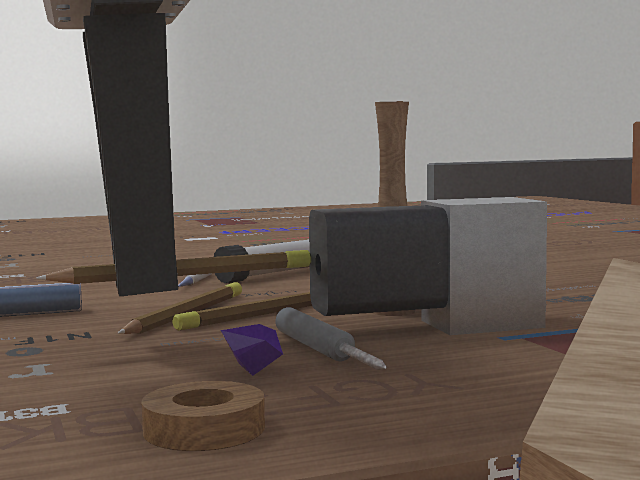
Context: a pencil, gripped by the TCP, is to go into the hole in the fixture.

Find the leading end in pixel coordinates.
[309, 258]
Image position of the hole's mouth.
[318, 264]
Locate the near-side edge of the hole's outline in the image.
[321, 264]
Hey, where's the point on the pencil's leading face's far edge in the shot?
[306, 258]
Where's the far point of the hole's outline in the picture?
[315, 264]
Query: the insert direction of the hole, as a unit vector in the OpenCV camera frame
[0.96, -0.05, 0.26]
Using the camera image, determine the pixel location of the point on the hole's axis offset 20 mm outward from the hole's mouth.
[273, 267]
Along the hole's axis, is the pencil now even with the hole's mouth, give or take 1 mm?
Yes
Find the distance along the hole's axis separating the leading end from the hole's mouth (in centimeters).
0.1 cm
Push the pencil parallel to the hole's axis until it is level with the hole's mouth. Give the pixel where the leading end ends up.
[310, 257]
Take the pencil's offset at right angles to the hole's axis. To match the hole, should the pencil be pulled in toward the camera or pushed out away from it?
Pulled in
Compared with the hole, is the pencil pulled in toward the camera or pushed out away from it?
Pushed out
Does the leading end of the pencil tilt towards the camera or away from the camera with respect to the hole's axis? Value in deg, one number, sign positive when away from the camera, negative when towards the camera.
+8
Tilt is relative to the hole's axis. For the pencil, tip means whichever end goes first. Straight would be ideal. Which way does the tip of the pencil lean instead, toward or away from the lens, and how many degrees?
Away from the lens, 8°
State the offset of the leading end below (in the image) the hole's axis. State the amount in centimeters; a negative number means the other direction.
-0.3
